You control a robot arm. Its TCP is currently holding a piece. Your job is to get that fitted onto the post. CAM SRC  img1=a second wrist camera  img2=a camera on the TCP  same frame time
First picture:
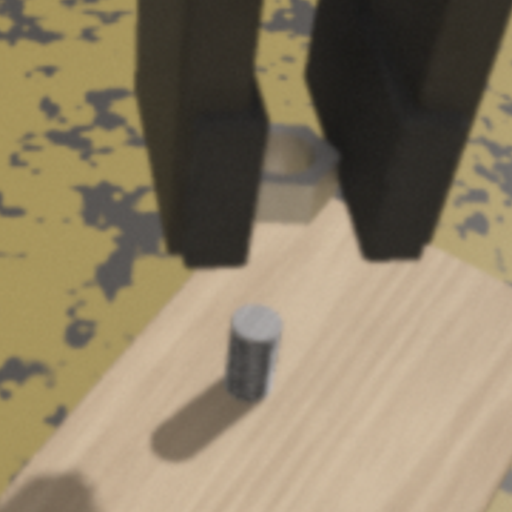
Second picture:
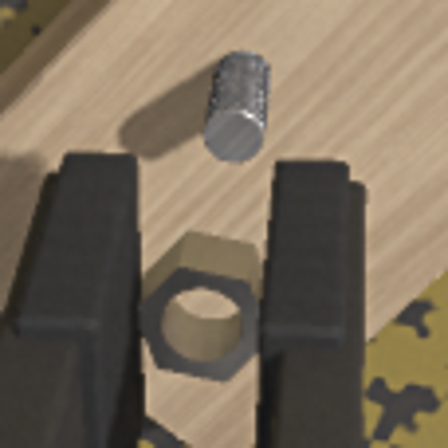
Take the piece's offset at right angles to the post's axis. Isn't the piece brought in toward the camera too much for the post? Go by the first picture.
Yes

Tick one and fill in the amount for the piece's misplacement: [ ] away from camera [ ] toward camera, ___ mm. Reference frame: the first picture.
Toward camera, 0.9 mm

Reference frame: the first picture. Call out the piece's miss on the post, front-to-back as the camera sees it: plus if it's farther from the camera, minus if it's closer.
-0.9 mm
